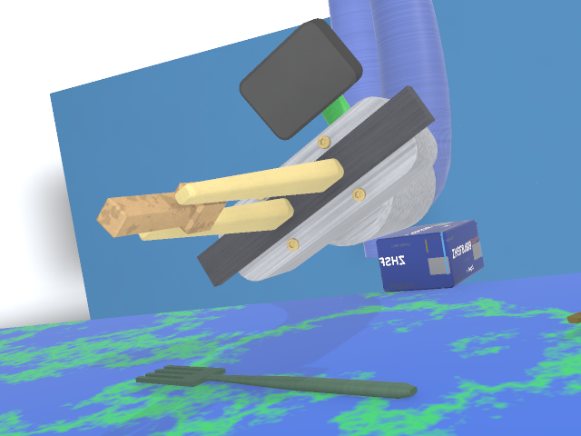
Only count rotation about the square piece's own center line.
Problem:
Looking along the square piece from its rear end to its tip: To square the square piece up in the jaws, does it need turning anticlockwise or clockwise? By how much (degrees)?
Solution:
17.4 degrees anticlockwise
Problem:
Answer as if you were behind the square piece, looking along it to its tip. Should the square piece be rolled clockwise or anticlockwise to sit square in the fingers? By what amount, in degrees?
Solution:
17.4 degrees anticlockwise
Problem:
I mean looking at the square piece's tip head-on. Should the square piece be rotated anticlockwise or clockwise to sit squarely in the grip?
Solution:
Clockwise
